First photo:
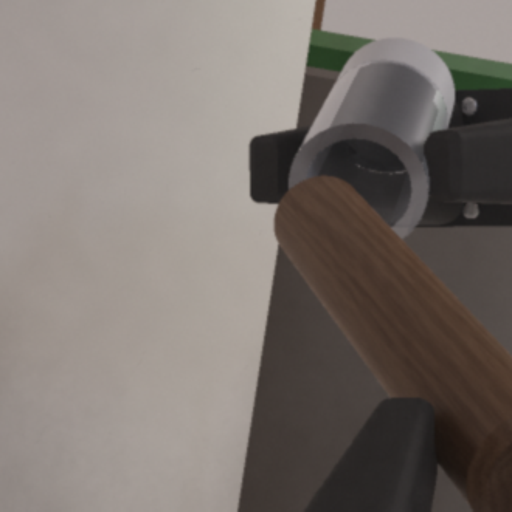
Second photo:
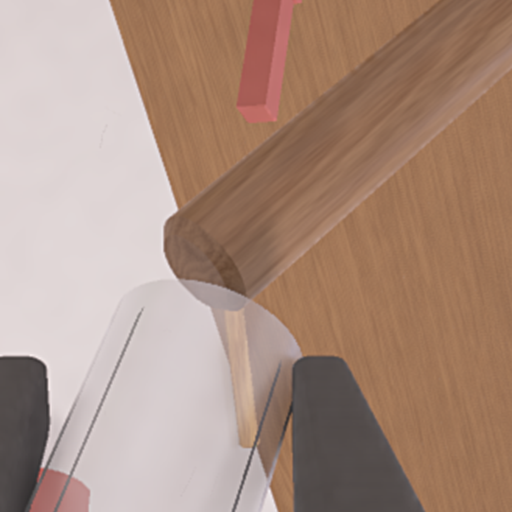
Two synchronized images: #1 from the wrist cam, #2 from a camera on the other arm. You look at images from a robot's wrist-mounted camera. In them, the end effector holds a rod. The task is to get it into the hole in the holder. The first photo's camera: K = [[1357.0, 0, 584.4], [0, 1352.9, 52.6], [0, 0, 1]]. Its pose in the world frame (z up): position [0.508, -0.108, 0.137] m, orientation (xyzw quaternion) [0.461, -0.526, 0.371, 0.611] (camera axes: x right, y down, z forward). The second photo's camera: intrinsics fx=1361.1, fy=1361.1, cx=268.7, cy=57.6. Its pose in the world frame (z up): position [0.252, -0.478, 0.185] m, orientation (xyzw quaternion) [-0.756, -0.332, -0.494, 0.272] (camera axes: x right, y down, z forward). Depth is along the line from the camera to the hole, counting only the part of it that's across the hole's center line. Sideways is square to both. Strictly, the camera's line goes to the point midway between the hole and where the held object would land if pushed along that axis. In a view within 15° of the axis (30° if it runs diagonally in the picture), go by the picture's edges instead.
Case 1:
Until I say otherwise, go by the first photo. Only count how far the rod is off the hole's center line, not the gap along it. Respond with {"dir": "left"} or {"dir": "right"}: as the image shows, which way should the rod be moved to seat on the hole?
{"dir": "right"}
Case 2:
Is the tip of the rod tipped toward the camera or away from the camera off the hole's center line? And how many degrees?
13° away
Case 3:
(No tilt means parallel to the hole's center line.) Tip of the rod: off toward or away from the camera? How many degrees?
Away, 13°
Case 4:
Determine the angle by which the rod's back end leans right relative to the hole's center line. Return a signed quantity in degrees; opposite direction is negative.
24
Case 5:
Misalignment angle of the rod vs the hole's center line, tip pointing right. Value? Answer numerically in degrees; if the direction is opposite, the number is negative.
-24
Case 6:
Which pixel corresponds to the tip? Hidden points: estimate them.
(315, 215)
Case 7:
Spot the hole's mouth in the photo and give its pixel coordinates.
(358, 188)
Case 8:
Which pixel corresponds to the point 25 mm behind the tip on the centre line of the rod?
(356, 263)
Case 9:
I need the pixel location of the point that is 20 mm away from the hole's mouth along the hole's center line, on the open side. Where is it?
(341, 230)
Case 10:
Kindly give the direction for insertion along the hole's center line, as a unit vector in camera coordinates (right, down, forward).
[0.00, -0.30, 0.95]
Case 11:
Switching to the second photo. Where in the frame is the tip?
(194, 271)
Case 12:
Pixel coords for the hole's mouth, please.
(207, 346)
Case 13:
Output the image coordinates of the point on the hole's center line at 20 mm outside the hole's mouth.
(245, 243)
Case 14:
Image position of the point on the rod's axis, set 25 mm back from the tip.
(304, 179)
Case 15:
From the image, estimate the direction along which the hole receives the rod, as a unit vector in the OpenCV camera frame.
[-0.26, 0.63, -0.73]
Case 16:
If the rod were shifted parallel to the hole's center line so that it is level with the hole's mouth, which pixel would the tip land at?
(166, 341)
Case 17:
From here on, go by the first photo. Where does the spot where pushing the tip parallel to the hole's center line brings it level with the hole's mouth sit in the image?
(328, 188)
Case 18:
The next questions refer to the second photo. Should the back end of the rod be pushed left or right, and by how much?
Left, 26°
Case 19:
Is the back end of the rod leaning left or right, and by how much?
Right, 26°
